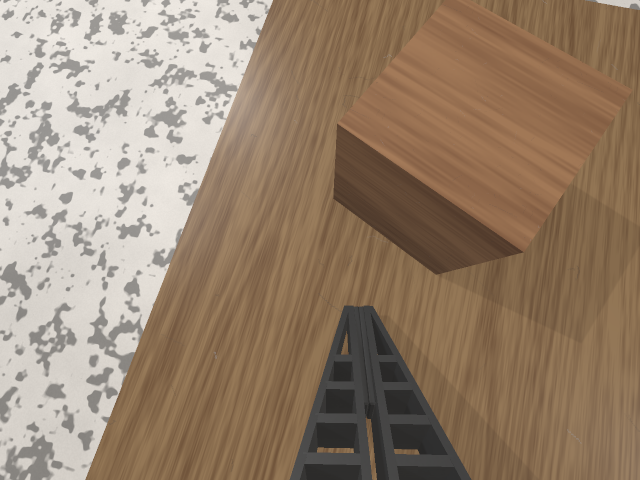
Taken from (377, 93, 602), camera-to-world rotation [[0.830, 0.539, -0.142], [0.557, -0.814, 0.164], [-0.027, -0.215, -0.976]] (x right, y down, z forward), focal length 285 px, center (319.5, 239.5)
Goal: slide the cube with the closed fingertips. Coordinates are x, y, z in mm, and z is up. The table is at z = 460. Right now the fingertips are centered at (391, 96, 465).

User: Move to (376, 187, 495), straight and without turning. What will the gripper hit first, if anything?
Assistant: The cube

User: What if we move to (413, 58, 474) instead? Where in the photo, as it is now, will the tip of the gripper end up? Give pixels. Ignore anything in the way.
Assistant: (354, 426)
